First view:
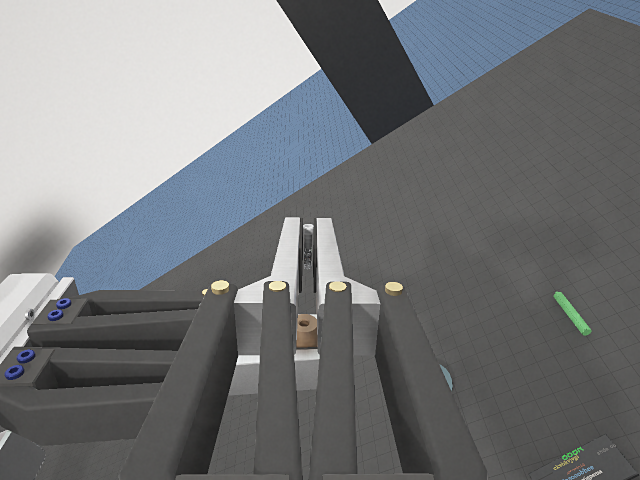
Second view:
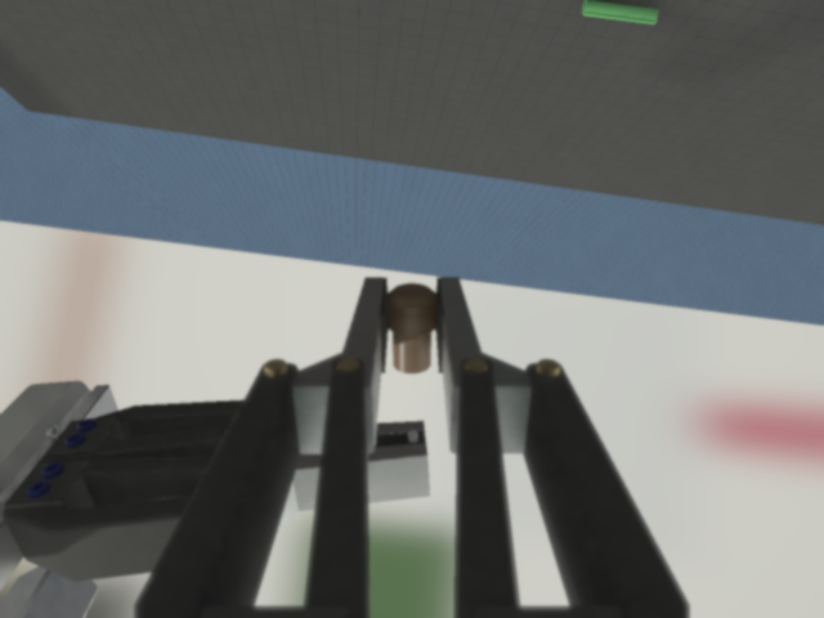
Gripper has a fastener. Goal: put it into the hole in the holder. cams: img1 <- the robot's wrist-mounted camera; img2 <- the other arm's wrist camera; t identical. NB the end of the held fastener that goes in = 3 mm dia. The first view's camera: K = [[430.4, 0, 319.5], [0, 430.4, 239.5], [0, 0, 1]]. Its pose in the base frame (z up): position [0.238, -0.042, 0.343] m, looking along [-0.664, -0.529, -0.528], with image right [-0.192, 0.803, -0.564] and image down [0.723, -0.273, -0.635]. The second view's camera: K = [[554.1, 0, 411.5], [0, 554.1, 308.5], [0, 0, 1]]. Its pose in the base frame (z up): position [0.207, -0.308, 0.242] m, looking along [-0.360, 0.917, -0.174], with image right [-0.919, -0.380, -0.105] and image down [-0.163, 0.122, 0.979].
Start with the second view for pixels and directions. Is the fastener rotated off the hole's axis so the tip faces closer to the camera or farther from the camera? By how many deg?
Hard to tell from this view: probably between 26° closer and 7° farther. I'd look again from closer, or from another side.
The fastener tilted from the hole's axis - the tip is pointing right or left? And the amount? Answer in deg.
Hard to tell from this view: probably between 7° left and 24° right. I'd look again from closer, or from another side.
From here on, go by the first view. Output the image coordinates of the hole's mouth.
(304, 322)
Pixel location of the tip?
(307, 267)
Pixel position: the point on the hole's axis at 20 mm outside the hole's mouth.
(304, 283)
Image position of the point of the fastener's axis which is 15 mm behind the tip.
(308, 232)
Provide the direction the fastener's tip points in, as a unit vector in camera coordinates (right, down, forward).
[-0.02, 0.90, 0.44]
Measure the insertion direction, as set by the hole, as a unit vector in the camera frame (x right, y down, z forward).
[-0.03, 0.87, 0.49]
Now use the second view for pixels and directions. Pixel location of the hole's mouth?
(411, 363)
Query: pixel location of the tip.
(413, 433)
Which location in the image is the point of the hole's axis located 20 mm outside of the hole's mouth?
(411, 416)
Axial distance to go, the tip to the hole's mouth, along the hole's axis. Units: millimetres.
27.5 mm
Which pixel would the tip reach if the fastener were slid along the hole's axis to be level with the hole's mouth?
(413, 361)
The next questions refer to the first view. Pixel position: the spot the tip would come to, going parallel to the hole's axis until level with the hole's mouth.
(306, 322)
